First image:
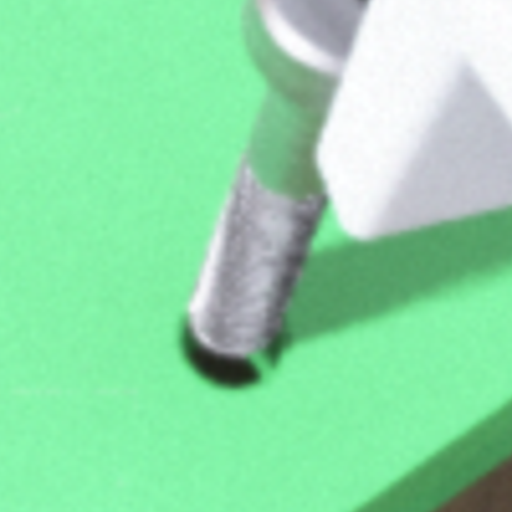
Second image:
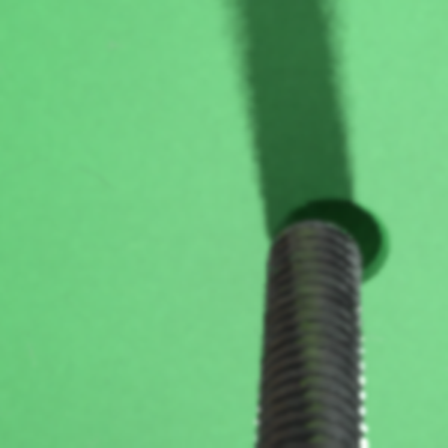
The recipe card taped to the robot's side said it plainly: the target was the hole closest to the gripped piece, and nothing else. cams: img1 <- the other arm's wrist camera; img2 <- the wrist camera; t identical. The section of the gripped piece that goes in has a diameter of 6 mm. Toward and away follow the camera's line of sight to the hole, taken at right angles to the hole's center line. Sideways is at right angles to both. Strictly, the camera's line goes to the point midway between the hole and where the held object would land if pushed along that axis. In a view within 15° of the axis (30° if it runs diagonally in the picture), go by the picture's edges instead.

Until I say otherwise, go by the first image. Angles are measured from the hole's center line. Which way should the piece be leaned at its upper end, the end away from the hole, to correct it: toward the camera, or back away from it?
Toward the camera
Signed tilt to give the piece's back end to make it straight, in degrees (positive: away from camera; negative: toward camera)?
-2°
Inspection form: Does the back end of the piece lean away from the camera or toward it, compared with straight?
The back end leans 2° away from the camera.
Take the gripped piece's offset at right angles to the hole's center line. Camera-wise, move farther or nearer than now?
Nearer
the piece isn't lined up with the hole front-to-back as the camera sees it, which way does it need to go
forward, toward the camera
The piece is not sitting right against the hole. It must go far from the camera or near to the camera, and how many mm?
Near to the camera, by 1.0 mm.
